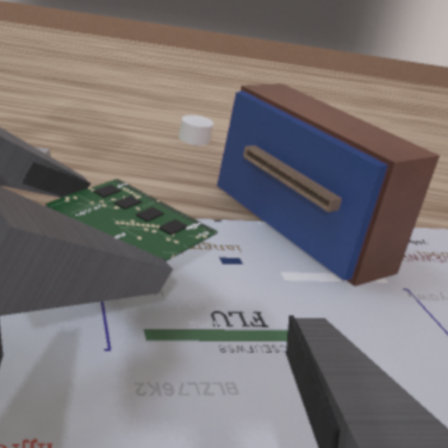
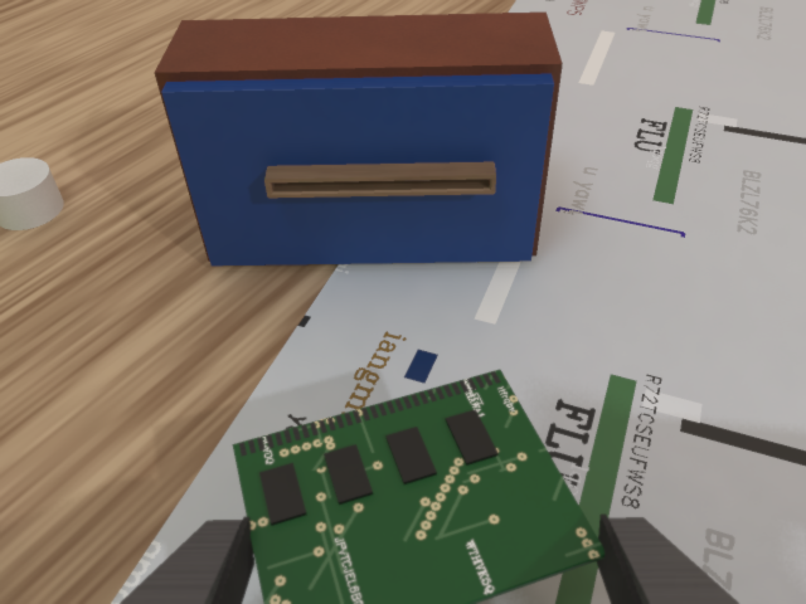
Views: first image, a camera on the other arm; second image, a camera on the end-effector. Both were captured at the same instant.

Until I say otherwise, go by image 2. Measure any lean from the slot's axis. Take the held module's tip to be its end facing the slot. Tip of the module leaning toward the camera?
No

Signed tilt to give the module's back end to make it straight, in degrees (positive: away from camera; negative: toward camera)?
+3°

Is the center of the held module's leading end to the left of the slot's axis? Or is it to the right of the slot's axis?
right

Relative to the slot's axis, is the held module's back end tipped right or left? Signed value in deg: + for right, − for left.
19

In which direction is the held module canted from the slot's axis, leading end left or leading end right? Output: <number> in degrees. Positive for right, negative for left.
-19

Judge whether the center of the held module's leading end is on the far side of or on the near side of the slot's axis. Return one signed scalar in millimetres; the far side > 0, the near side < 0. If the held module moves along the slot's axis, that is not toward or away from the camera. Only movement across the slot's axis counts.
5.5

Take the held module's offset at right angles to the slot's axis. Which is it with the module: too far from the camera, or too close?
Too far from the camera, 5.5 mm.
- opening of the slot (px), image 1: (283, 176)
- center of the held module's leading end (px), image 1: (164, 204)
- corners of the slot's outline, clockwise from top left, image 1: (246, 150), (328, 201), (327, 207), (245, 155)
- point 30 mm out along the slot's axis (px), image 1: (242, 182)
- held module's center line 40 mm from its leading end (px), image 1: (109, 228)
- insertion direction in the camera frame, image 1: [0.87, -0.08, 0.49]
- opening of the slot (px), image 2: (380, 186)
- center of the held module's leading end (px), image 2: (371, 406)
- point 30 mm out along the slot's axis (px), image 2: (377, 251)
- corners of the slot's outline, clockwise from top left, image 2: (270, 184), (490, 180), (489, 189), (272, 193)
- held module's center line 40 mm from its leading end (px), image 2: (431, 562)
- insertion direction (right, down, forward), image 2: [0.01, -0.70, 0.71]
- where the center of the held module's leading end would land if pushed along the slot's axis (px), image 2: (381, 201)
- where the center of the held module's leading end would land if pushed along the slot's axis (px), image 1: (281, 185)
